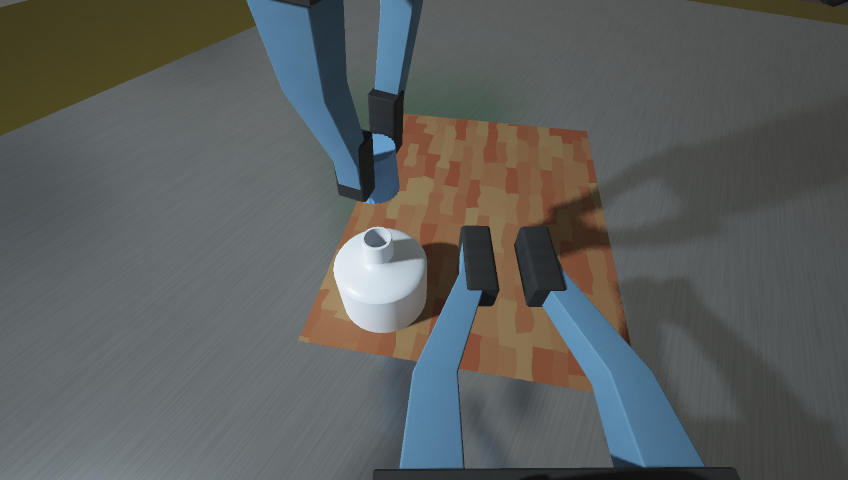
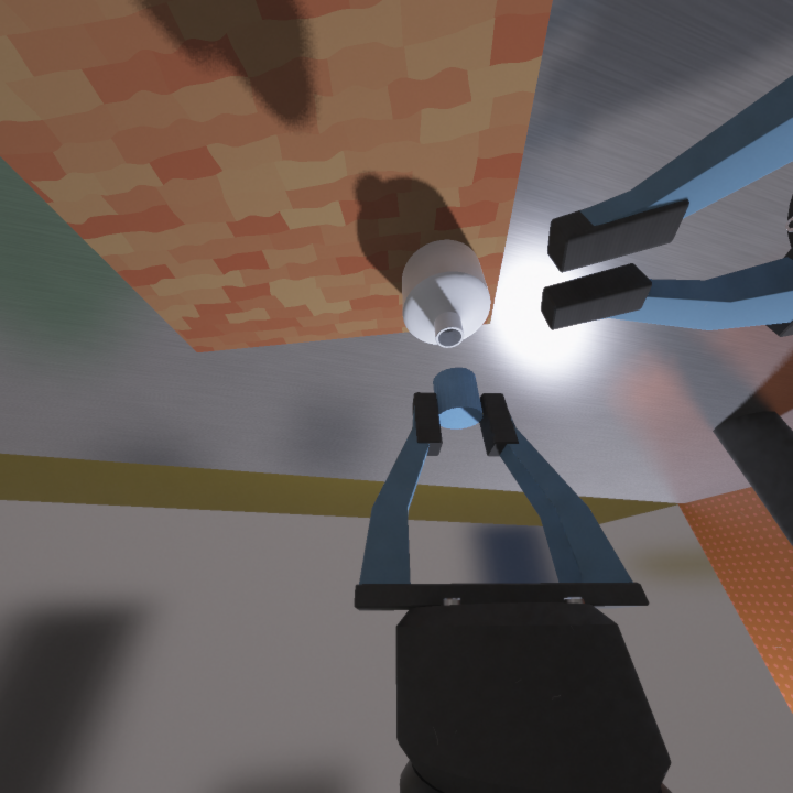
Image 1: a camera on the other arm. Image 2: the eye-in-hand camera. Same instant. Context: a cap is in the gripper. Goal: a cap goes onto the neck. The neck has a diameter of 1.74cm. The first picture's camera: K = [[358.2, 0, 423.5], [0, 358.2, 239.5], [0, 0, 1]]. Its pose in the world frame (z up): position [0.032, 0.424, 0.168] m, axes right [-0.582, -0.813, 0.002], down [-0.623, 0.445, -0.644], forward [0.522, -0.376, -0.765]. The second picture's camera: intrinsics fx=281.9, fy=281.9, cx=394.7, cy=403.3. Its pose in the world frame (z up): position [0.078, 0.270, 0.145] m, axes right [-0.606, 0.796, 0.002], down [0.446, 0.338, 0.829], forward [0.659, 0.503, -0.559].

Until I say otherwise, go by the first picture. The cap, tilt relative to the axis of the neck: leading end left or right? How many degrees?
1.8 degrees right
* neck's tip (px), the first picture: (376, 237)
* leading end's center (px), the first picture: (376, 188)
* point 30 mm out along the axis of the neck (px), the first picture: (370, 198)
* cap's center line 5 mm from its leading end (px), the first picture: (375, 180)
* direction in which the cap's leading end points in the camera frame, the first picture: [0.03, 0.65, 0.76]
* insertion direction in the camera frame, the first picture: [0.00, 0.64, 0.77]
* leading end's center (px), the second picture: (454, 380)
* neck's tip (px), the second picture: (449, 337)
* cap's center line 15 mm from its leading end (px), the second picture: (457, 404)
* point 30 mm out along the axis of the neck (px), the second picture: (455, 375)
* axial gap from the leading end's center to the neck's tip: 36 mm
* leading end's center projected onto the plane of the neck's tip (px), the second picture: (447, 334)
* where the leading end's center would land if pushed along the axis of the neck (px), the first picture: (383, 236)
